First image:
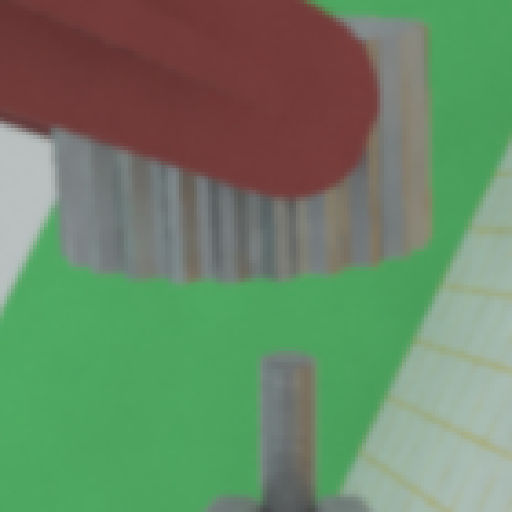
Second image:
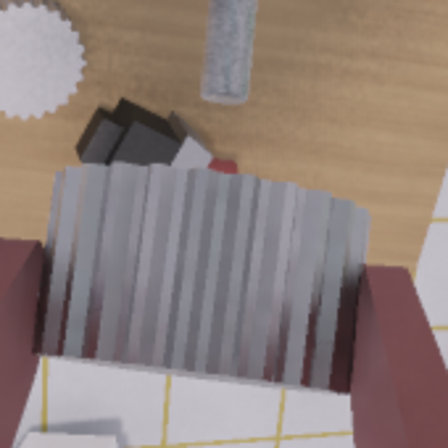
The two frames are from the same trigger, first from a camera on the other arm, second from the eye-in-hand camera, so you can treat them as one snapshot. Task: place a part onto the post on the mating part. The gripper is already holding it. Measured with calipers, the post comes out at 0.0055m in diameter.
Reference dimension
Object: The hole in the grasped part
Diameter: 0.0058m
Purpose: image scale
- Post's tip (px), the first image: (287, 356)
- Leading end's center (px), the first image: (246, 241)
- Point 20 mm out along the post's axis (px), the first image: (286, 151)
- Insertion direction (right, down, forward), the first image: [0.00, 0.98, 0.21]
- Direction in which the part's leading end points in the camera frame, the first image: [0.03, 0.97, 0.26]
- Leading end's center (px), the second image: (213, 197)
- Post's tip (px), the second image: (223, 99)
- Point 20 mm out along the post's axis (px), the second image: (206, 274)
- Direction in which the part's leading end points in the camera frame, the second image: [0.13, -0.99, 0.07]
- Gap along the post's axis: 11.7 mm
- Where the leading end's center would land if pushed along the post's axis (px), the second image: (223, 92)
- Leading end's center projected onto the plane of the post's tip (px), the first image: (247, 361)
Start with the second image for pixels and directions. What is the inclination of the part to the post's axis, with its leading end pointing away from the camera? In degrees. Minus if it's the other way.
2.9
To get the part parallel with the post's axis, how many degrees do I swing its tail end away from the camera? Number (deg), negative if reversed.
2.9
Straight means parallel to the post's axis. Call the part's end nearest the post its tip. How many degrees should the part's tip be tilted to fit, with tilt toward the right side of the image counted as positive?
-1.8°
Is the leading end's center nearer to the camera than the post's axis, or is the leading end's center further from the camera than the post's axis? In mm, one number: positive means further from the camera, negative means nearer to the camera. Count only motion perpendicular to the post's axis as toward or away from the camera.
-4.2
